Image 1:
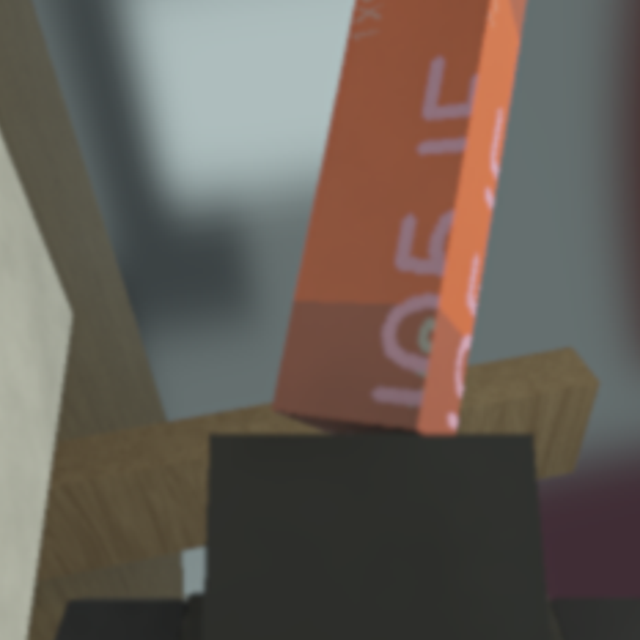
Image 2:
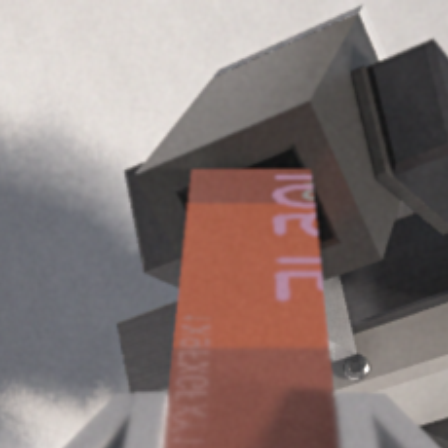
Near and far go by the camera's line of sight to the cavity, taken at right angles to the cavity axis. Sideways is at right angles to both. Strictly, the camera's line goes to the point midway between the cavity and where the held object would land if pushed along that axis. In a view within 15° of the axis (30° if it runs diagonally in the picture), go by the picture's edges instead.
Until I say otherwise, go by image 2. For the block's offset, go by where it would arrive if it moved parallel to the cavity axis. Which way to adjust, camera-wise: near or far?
Far.
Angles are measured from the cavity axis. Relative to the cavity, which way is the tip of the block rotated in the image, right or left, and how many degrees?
Left, 11.0 degrees
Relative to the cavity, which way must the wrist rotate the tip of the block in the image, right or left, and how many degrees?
Right, 11.0 degrees
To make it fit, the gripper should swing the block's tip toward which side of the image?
Right
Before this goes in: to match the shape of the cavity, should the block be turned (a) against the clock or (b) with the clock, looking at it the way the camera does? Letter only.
a
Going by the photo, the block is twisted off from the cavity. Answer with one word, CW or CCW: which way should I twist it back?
CCW
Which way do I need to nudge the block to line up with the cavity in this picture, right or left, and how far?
Right, 1 mm
